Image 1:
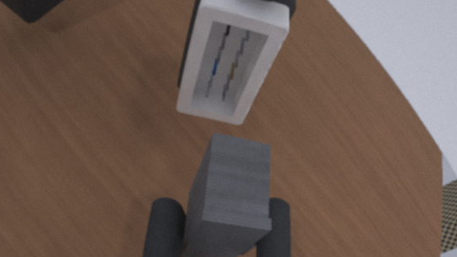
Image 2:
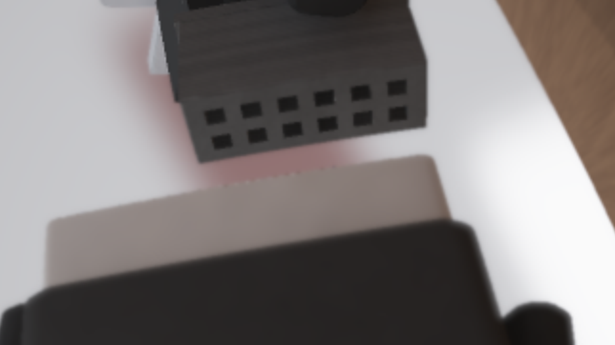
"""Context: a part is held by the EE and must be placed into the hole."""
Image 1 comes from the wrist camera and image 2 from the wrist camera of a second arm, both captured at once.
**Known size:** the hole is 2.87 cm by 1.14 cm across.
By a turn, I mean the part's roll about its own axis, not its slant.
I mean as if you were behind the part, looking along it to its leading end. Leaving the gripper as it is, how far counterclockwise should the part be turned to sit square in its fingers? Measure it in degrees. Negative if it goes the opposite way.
21

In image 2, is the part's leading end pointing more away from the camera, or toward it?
toward
